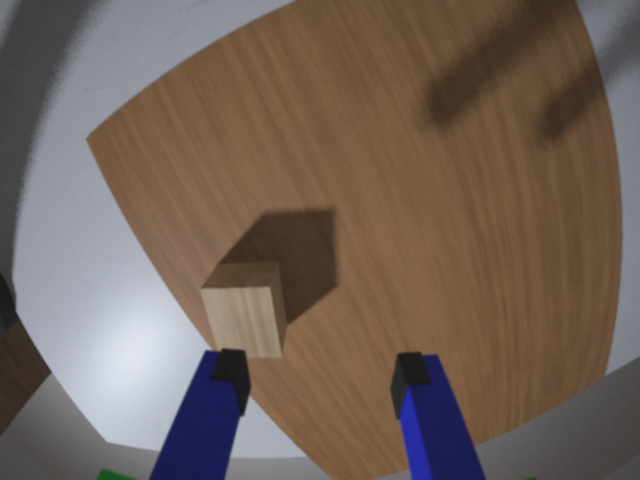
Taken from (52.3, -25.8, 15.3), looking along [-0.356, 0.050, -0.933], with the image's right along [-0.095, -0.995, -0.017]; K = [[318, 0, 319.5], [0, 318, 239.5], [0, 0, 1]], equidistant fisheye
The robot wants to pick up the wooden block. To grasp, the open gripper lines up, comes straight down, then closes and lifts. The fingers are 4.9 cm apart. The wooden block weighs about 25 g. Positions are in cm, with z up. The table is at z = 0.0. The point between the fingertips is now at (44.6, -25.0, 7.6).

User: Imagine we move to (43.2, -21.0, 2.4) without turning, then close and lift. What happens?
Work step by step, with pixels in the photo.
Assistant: Open fingertips: (202, 320) and (294, 326)
Their height above the table: 2.4 cm
Way in: clear.
The fingers overlap it by 0.4 cm from their tips.
Width at the pads: 3.5 cm
Once gripped, the pads press on it head-on.
Weight: about 25 g
Center of mass: (247, 310), 0.2 cm horizontally from the middle of where it's gripped
The pads can hold that.
Answer: It's held firmly, and lifts cleanly.

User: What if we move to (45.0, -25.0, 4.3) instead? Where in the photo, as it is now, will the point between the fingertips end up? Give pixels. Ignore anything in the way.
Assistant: (321, 311)

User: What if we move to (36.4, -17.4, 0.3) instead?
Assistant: (226, 384)
